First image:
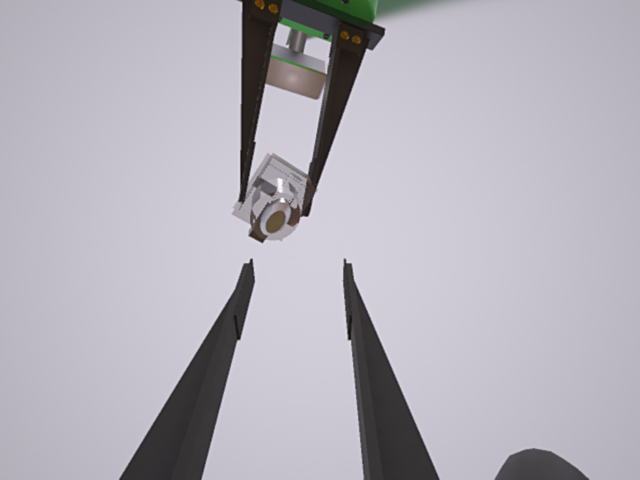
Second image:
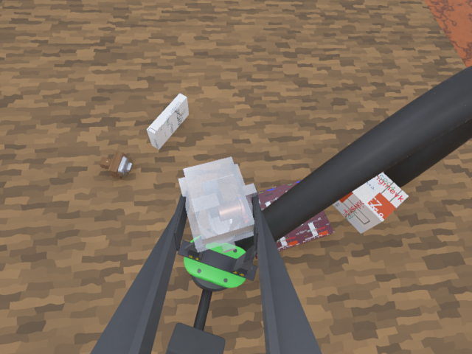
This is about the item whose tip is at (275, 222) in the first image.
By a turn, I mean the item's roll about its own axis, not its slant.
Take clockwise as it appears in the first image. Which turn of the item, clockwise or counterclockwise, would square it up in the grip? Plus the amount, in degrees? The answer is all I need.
counterclockwise, 17.6 degrees
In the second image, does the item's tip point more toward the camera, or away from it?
away
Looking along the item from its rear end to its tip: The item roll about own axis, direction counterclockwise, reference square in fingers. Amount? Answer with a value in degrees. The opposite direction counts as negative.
17.6
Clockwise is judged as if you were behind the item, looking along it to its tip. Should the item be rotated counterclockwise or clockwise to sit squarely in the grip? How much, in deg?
clockwise, 17.6 degrees
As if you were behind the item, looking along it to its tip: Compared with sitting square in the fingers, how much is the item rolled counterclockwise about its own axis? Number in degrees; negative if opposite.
17.6
